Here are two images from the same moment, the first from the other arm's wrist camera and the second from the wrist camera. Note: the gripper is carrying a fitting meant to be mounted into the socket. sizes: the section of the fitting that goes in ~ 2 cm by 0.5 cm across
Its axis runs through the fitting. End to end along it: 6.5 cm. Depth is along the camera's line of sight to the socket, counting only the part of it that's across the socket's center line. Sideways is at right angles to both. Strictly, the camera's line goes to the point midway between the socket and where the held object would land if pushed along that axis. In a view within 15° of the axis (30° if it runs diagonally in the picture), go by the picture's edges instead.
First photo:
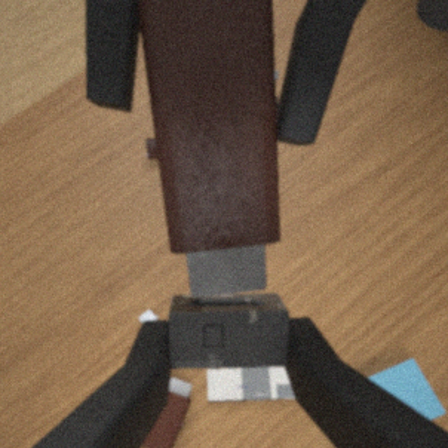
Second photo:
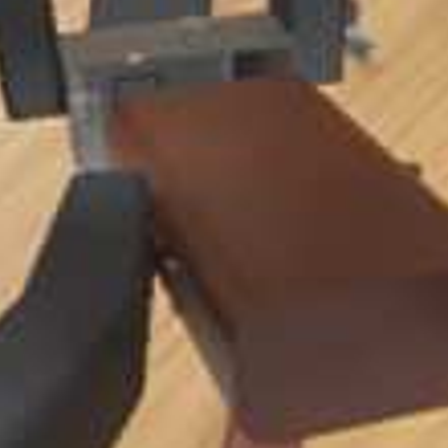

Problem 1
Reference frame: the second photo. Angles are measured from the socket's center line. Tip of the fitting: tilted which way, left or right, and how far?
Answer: 5° to the left

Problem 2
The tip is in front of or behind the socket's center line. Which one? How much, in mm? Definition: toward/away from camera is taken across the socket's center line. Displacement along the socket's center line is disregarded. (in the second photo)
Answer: In front, 2.8 mm

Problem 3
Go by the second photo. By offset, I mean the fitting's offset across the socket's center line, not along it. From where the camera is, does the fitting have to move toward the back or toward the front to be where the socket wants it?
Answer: back

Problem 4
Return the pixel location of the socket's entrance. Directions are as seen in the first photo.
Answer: (225, 302)

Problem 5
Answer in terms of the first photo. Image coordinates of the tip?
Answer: (228, 291)

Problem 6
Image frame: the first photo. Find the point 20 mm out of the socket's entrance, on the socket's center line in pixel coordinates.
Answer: (226, 226)

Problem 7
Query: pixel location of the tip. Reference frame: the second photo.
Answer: (188, 105)

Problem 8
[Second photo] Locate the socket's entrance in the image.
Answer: (188, 114)

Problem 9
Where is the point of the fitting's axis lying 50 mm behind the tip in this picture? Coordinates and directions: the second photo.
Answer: (322, 275)

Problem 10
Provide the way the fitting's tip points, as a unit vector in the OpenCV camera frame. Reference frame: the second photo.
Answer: [-0.28, -0.45, 0.85]

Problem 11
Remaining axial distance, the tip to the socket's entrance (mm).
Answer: 3.8 mm

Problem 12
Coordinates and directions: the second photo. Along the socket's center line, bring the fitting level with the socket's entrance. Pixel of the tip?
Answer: (183, 95)

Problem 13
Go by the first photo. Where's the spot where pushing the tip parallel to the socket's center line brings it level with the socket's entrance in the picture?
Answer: (228, 305)

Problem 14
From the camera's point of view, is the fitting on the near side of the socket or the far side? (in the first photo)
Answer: The near side.

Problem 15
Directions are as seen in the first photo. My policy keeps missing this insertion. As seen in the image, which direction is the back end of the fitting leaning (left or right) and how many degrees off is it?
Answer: Left, 5 degrees

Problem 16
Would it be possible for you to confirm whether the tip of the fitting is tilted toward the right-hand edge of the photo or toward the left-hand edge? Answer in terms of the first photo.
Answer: It is tilted toward the right-hand edge.
